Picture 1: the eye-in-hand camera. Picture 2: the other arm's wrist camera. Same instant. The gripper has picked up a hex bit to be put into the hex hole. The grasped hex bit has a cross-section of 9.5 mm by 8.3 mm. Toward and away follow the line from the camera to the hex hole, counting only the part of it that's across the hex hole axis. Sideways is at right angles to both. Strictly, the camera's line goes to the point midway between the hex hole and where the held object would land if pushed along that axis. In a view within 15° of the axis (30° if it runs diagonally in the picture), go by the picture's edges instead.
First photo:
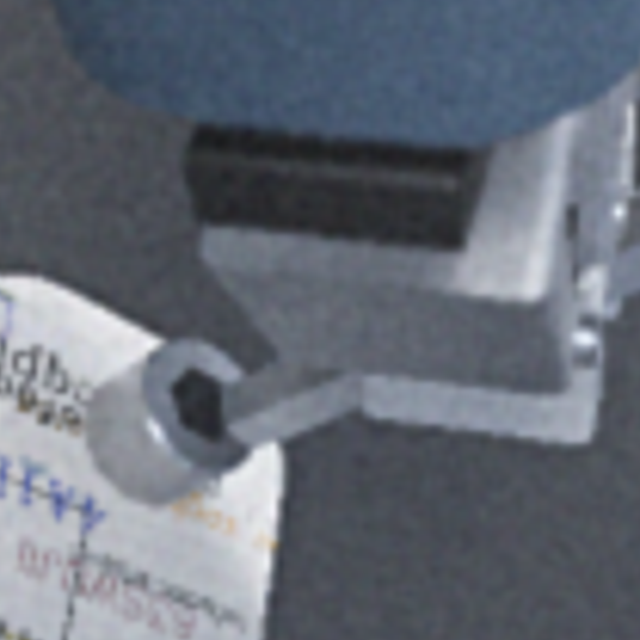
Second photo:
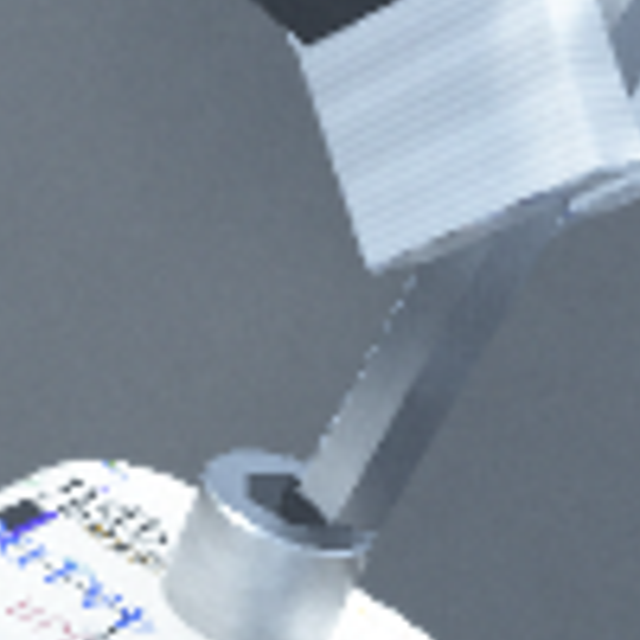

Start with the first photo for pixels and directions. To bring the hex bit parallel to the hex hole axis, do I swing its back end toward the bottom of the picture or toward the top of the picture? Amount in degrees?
Up, 4.1°

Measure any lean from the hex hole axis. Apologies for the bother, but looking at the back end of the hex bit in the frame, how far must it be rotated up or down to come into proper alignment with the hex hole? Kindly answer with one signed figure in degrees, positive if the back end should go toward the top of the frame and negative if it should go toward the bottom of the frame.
+4.1°

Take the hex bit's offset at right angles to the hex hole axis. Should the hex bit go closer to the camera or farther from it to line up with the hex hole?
Closer

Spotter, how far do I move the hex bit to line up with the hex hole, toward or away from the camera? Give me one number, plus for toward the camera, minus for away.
+3 mm

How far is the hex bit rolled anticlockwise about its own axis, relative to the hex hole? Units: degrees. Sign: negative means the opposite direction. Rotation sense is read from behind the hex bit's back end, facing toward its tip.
-11.0

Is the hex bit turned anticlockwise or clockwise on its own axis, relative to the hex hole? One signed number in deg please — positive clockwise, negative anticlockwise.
11.0

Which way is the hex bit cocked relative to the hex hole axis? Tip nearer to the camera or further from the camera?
Nearer

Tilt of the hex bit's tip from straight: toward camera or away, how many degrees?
Toward, 3.8°
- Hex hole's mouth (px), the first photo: [203, 405]
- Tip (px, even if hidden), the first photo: [244, 414]
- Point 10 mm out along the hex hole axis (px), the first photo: [256, 374]
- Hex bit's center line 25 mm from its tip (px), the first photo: [403, 344]
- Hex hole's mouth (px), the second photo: [292, 499]
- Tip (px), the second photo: [339, 504]
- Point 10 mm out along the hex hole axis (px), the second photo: [331, 406]
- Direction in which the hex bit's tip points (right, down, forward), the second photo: [-0.38, 0.73, 0.56]
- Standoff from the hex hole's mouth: 2 mm
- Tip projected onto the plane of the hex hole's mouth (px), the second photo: [331, 523]
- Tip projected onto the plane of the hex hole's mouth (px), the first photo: [233, 420]

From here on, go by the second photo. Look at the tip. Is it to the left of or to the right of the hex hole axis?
Right

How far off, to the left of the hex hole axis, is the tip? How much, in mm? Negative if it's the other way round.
-4
